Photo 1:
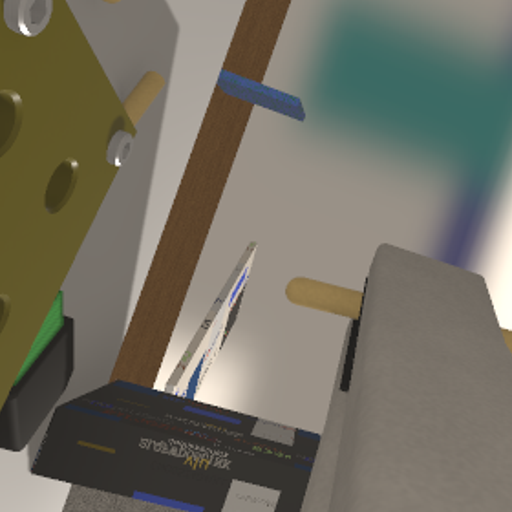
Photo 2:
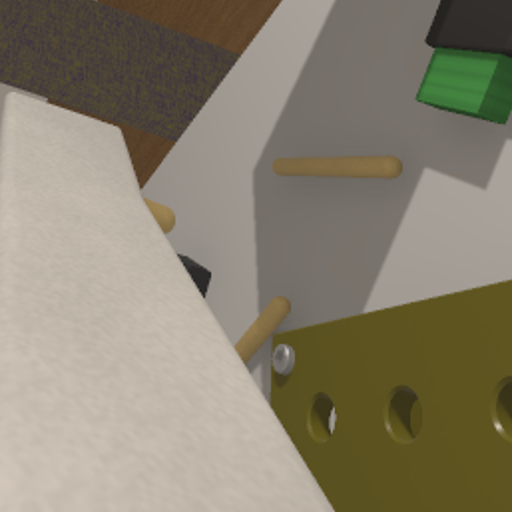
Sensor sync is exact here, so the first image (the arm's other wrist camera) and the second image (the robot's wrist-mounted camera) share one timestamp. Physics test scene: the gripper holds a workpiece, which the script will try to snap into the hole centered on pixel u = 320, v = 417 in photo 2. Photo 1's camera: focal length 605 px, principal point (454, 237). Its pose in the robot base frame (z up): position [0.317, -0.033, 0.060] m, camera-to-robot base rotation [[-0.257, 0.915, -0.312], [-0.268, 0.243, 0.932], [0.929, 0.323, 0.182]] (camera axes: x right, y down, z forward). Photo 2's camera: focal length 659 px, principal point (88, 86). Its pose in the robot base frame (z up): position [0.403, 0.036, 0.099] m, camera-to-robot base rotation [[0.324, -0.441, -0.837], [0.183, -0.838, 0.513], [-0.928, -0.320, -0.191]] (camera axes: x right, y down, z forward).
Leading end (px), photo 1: (286, 287)
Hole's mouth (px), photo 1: (62, 185)
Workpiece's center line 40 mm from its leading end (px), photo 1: (486, 337)
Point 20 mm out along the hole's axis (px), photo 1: (214, 235)
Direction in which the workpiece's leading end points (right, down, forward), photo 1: [-0.91, -0.27, -0.30]
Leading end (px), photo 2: (174, 224)
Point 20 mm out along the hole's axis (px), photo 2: (214, 389)
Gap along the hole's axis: 30 mm
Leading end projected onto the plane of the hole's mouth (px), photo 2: (320, 270)
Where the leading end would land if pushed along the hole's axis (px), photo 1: (112, 232)

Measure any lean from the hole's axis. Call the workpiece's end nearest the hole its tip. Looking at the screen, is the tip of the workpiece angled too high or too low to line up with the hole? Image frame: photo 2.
Too low

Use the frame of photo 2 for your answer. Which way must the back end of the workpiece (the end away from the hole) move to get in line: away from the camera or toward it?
Toward it

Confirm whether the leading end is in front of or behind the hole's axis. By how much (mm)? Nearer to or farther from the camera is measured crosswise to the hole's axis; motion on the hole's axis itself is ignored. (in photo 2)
Behind, 7 mm

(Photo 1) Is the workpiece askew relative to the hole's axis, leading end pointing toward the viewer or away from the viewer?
Toward

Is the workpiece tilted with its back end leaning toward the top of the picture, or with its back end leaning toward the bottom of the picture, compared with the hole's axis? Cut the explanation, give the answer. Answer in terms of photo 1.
Up

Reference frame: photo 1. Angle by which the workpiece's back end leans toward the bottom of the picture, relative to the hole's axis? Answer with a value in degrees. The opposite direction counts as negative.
-3.4
